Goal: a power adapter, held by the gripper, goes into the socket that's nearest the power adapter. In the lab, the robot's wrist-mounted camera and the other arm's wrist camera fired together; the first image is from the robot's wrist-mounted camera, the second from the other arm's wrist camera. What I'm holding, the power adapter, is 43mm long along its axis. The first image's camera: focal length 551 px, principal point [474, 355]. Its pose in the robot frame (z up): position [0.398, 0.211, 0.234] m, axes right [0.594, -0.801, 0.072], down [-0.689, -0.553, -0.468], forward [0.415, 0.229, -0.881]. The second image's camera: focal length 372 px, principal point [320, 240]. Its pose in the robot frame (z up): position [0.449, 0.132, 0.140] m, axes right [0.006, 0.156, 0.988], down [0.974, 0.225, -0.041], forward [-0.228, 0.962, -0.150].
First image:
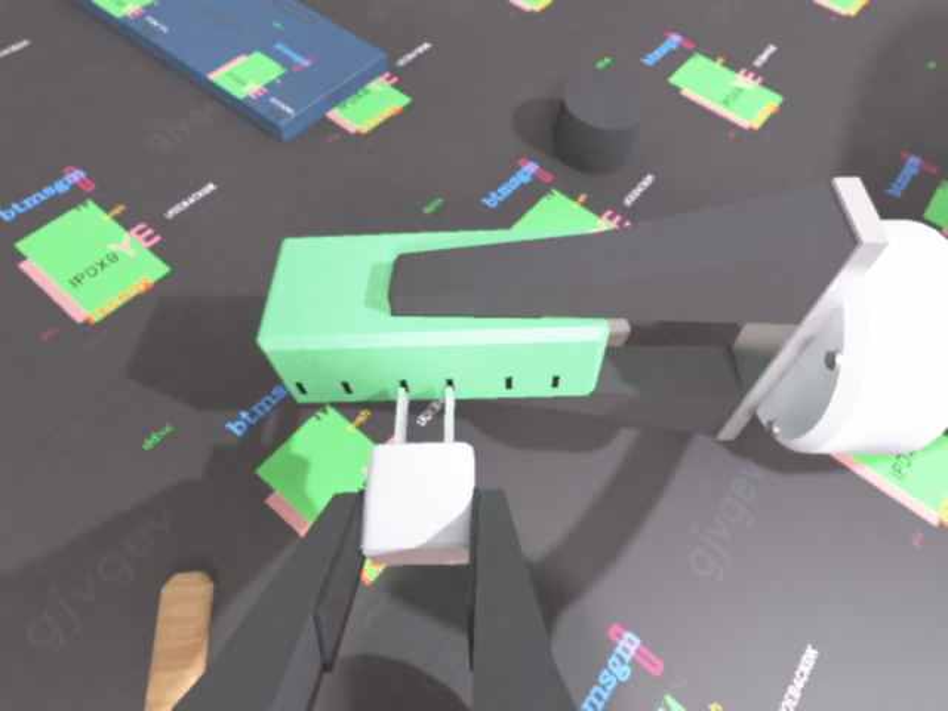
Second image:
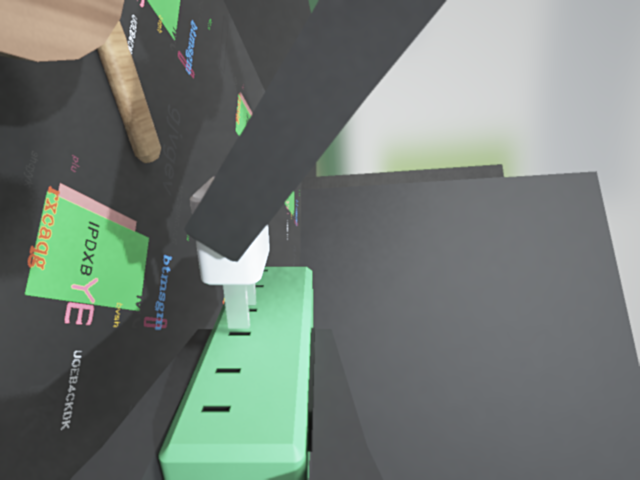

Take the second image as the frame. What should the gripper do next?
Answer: It's lined up and straight, so push it straight in.
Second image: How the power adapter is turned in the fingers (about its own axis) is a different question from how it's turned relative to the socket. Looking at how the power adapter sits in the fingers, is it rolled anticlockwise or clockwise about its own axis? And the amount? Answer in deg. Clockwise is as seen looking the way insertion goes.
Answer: 0°
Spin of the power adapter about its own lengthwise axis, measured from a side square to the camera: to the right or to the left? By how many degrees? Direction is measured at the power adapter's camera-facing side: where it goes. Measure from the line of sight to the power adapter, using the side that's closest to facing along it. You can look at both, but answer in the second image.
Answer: left, 14°
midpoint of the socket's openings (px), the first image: [427, 385]
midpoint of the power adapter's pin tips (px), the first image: [426, 392]
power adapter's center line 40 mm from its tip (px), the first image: [419, 542]
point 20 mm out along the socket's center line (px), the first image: [423, 453]
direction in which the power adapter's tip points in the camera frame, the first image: [0.00, -0.83, 0.55]
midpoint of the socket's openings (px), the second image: [243, 321]
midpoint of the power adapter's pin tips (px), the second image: [243, 315]
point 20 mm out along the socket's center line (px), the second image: [238, 266]
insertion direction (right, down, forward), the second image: [0.00, 0.92, 0.40]
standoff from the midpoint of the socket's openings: 2 mm
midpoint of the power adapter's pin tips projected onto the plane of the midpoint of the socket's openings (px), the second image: [243, 321]
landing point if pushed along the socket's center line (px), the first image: [427, 385]
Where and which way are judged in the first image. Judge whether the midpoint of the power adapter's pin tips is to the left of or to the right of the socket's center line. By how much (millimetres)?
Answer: 0 mm
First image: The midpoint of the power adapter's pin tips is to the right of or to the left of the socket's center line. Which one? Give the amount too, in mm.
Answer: 0 mm
